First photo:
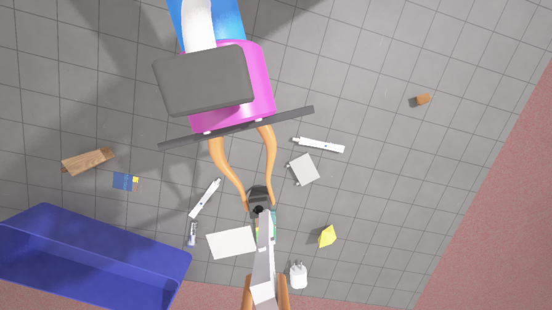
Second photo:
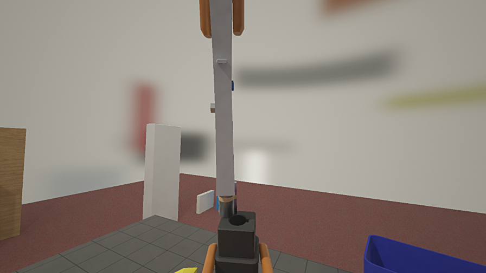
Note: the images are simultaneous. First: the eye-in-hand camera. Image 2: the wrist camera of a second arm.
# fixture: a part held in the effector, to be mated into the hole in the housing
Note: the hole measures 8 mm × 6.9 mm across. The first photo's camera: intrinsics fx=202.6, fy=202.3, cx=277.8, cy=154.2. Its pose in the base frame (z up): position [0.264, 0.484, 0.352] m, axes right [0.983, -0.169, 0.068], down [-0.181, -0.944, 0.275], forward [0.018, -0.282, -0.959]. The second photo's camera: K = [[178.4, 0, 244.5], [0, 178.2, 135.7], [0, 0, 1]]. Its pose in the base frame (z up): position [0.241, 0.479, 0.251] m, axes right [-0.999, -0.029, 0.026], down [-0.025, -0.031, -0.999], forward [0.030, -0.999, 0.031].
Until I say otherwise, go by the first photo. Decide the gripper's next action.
Roll the part 9 degrees clockwise, as seen from its rear end. Shift the part 5.7 mm left and 2.1 mm towards the camera. Then slide it straight in.
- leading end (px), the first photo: x=266, y=213
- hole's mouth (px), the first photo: x=258, y=209
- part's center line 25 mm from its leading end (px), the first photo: x=265, y=227
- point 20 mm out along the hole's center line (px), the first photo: x=257, y=220
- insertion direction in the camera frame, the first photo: [-0.05, -0.06, 1.00]
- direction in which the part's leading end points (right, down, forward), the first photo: [-0.05, -0.06, 1.00]
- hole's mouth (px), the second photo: x=237, y=219
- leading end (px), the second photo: x=226, y=213
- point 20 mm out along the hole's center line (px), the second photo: x=237, y=173
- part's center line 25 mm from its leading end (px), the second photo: x=225, y=157
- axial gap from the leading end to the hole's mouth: 0.2 mm
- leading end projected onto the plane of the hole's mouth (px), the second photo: x=226, y=213
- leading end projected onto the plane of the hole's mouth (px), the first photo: x=266, y=213
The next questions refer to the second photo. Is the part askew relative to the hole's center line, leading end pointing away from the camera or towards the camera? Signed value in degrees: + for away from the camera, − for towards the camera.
0
